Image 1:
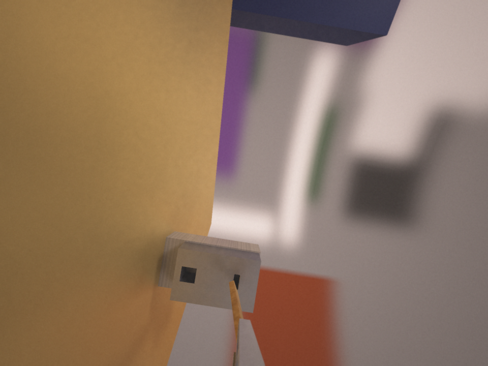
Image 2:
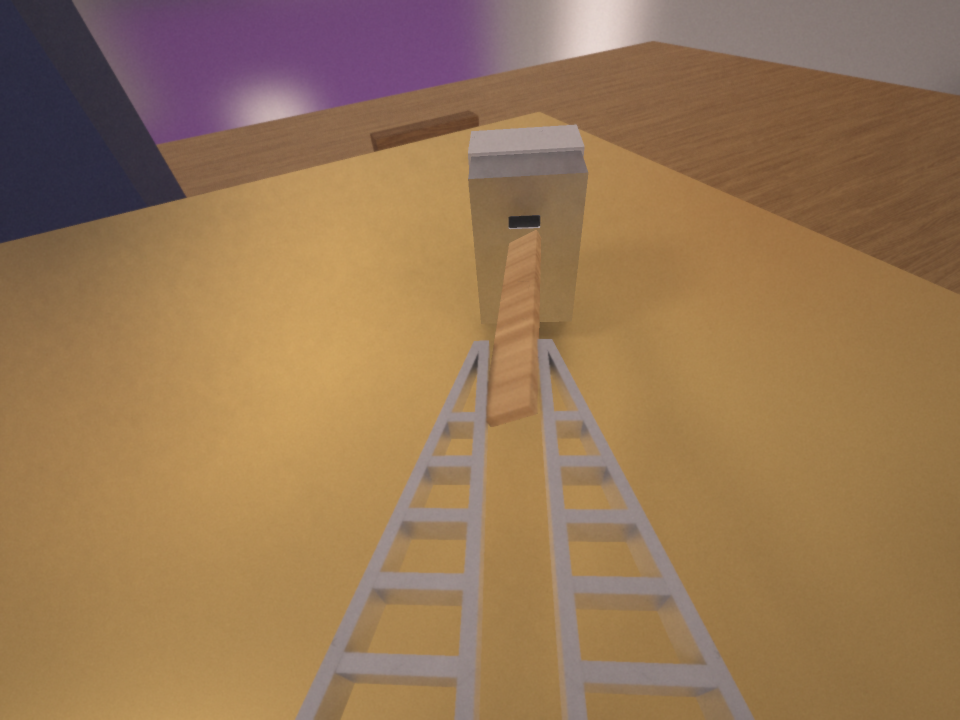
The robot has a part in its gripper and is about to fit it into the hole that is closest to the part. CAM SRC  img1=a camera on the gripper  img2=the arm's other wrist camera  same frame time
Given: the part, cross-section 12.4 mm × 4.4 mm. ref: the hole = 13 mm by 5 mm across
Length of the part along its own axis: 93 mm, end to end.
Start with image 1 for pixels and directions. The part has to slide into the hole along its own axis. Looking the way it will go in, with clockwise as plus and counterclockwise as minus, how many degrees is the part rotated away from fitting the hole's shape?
-27.2°
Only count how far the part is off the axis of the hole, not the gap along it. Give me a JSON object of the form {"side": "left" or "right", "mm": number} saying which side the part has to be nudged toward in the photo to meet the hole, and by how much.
{"side": "right", "mm": 1.7}
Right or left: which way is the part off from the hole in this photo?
It's off to the left.
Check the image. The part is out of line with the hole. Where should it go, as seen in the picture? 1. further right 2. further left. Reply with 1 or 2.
1
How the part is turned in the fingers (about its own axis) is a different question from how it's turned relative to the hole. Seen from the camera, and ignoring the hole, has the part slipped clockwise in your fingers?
No
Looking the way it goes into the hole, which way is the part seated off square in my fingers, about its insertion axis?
Counterclockwise
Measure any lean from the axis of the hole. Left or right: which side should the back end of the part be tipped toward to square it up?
Left
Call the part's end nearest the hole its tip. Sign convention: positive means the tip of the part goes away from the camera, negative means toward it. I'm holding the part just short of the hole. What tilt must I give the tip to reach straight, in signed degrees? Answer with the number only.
-3.6
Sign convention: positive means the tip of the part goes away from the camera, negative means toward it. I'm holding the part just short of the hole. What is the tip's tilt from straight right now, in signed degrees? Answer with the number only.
3.6
